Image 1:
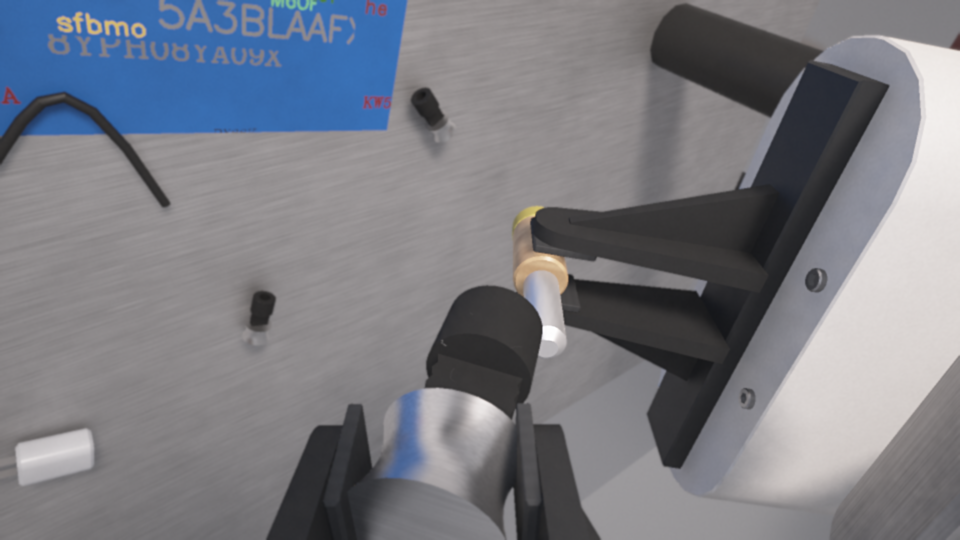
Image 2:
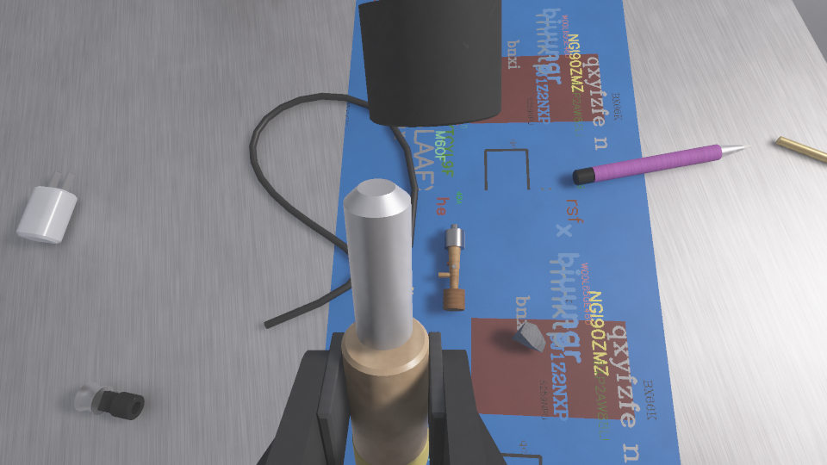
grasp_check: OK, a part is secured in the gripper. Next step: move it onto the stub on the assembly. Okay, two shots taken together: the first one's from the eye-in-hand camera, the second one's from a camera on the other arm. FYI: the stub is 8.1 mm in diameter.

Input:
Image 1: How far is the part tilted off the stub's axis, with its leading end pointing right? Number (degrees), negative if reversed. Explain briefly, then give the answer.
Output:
Leading end at (495, 324)
30 mm back along its center line: (448, 460)
If it were straight, that would be at (489, 461)
The difference has a component of 41.6 px left
At about 7.52 px/mm, that's 41.6 / 7.52 = 5.5 mm
Its rear end leans asin(5.5 / 30) = 11° that way, so its leading end points right
Final answer: 11

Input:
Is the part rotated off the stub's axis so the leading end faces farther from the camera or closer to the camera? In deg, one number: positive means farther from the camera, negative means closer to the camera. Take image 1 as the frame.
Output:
-1

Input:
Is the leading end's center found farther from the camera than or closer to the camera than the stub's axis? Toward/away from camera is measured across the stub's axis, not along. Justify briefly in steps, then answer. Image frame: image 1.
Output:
Image 1: leading end at (495, 324), stub at (546, 348)
Image 2: leading end at (434, 115), stub at (376, 187)
Let g be the gap along the axis, d the offset away from image 1's camera, and s the offset to the right in image 1
s ≈ -9.3 mm
In image 1 it looks -4.8 mm out along the axis: 0.63 g + 0.77 d + 0.05 s = -4.8
In image 2 it looks 9.0 mm out along the axis: 0.89 g - 0.06 d - 0.45 s = 9.0
Solving: g = 4.8 mm, d = -9.5 mm
Final answer: closer
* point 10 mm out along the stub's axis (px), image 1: (549, 384)
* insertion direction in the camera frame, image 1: [0.05, -0.51, 0.86]
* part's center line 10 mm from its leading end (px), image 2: (431, 33)
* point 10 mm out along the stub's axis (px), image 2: (371, 102)
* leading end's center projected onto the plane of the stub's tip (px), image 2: (434, 149)
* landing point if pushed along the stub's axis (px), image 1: (496, 309)

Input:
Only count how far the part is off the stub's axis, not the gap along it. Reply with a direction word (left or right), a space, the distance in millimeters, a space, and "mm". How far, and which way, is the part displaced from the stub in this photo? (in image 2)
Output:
right 7.4 mm

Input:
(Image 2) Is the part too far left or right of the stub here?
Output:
right
